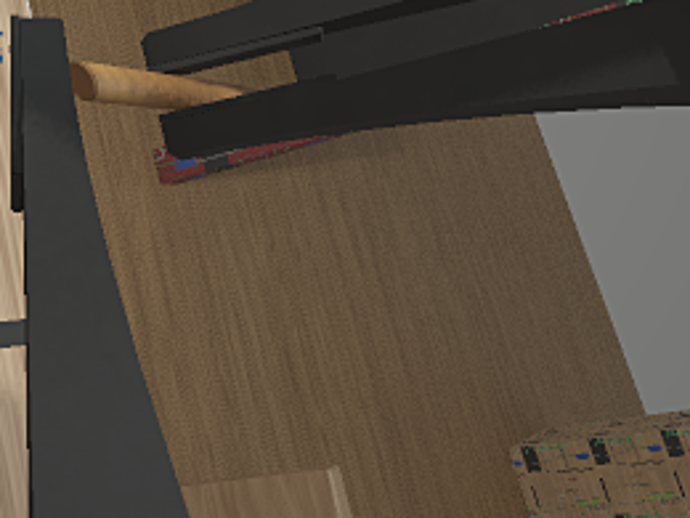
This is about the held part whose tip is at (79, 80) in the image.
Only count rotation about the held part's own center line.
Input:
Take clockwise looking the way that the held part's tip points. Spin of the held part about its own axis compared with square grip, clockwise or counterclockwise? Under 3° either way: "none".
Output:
Clockwise
